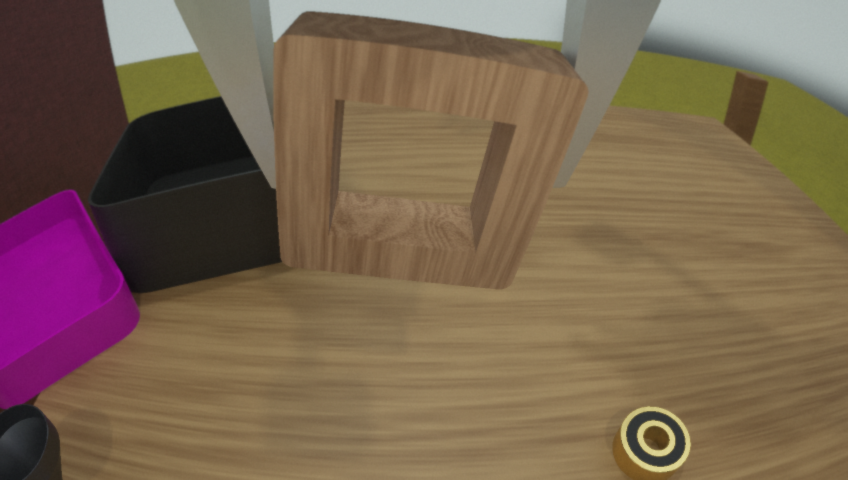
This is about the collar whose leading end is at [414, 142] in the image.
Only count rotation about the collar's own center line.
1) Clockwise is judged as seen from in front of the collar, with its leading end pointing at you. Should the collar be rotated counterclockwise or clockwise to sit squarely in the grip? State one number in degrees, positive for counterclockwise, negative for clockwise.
-9.1

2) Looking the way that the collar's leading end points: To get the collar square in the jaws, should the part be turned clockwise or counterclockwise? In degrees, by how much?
9.1 deg counterclockwise

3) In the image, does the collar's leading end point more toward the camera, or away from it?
away

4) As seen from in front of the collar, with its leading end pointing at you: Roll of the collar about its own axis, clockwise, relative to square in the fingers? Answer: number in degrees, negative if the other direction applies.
-9.1
